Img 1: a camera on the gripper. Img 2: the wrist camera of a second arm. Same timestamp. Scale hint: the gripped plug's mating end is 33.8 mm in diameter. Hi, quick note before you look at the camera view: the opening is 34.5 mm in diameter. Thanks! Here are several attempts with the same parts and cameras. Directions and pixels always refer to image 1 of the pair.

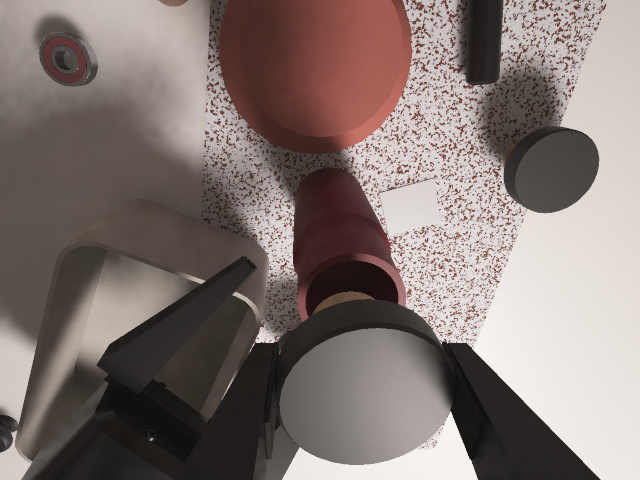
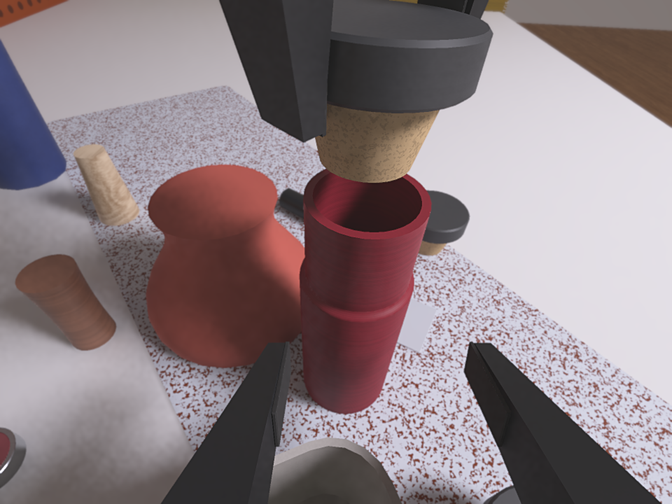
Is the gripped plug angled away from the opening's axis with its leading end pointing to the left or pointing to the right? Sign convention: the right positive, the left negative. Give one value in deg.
-2

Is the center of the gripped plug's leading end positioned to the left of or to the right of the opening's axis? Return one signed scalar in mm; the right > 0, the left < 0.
-3

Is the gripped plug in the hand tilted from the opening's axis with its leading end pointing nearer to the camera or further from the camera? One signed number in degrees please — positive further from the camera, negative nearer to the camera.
+1

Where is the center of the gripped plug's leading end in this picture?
[348, 325]

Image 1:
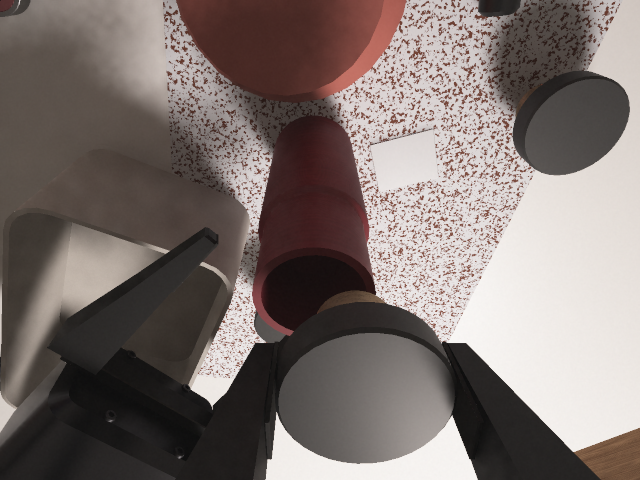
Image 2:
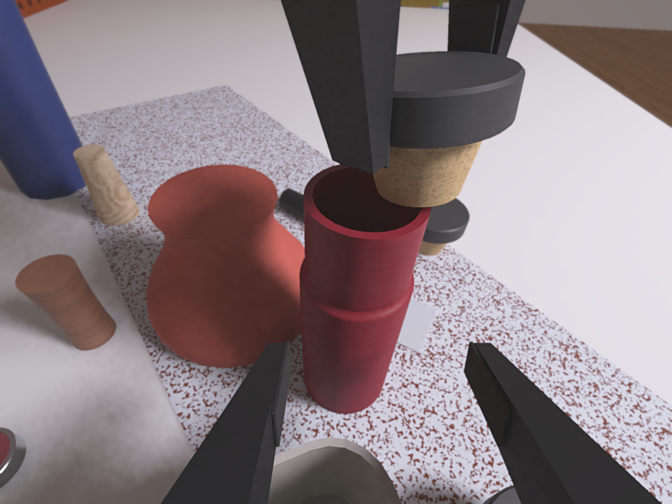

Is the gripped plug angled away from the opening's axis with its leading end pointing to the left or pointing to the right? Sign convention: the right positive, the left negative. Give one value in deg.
-1

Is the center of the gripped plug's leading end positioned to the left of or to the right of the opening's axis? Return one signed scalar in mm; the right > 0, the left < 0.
+13

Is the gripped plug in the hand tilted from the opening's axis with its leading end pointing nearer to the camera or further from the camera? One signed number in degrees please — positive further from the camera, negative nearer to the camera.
+10

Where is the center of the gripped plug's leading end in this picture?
[353, 323]

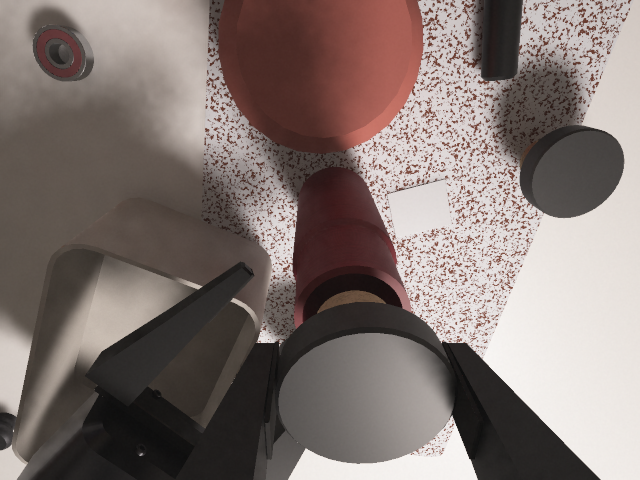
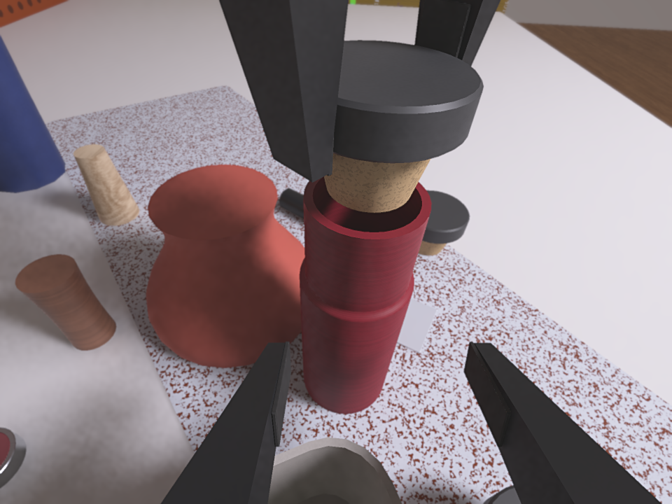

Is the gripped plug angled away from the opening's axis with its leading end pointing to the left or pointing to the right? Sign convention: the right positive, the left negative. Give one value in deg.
0

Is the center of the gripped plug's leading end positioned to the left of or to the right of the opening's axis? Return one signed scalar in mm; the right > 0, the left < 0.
0

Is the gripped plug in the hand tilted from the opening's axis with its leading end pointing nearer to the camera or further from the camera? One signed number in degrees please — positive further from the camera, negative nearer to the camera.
0

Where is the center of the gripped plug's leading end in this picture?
[353, 323]
